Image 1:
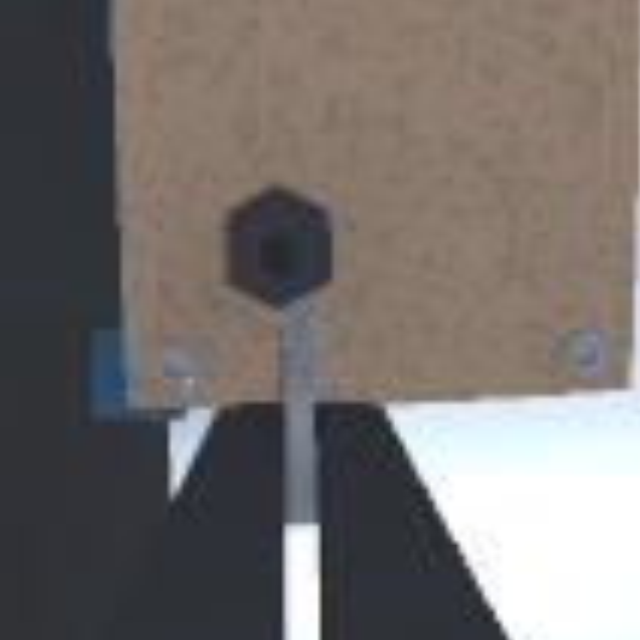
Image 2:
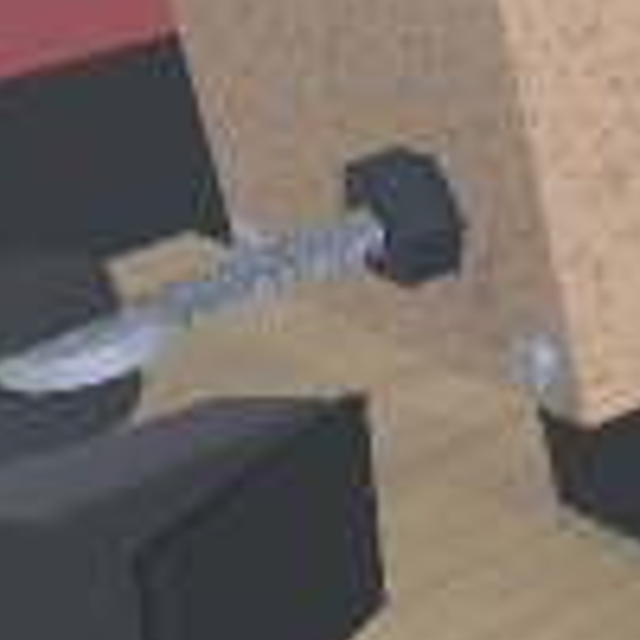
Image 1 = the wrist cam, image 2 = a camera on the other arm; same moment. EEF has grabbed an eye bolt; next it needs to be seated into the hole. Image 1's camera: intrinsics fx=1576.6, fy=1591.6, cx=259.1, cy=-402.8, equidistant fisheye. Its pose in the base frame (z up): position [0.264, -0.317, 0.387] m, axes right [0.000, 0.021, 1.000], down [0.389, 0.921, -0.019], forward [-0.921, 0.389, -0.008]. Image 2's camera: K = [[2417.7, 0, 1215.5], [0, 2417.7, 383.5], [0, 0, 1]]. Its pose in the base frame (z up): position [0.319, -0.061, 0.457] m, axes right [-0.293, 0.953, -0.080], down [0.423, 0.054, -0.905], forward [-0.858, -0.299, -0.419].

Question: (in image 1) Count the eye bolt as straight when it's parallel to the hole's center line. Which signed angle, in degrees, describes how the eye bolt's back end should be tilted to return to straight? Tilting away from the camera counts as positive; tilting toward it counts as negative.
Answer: -4°

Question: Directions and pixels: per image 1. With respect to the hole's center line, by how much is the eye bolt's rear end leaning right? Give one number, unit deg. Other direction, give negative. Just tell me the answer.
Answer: -1

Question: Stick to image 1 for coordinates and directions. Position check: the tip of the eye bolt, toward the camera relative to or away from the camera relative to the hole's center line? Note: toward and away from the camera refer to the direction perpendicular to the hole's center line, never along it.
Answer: away

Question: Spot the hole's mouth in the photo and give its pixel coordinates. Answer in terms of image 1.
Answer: [278, 258]

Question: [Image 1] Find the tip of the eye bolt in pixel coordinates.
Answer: [299, 317]

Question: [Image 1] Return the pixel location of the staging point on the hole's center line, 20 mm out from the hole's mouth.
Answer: [278, 335]

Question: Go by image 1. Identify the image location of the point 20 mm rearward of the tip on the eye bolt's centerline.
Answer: [300, 416]

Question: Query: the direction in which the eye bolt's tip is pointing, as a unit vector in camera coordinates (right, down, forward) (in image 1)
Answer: [0.02, -0.02, 1.00]

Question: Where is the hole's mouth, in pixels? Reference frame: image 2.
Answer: [372, 227]

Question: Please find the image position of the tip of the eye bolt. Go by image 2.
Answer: [370, 228]

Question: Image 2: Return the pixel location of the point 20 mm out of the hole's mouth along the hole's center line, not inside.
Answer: [155, 303]

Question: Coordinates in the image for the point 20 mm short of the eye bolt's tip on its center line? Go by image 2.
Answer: [155, 312]

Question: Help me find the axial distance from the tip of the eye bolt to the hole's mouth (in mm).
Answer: 3

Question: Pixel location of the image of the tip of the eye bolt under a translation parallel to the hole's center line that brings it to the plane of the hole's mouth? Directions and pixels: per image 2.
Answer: [399, 218]

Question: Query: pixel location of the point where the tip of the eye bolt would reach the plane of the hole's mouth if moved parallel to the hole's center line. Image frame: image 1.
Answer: [298, 307]
